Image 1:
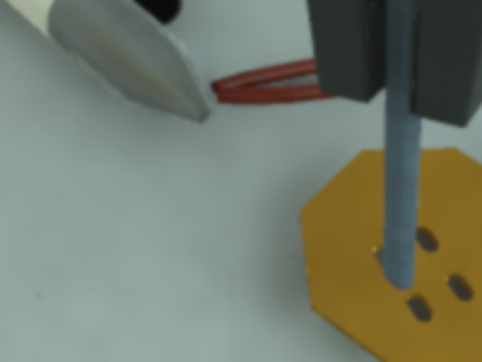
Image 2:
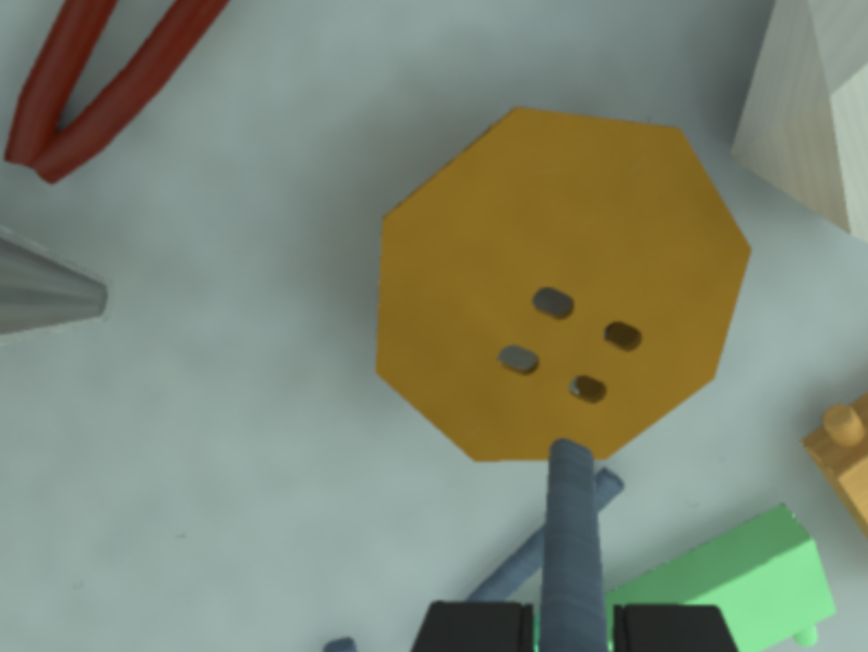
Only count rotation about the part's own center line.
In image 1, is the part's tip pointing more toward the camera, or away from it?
Away
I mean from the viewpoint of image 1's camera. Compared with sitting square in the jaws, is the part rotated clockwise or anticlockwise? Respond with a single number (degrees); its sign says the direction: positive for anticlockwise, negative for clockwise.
-28
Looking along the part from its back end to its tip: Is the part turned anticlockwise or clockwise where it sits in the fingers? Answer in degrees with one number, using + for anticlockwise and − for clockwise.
-28
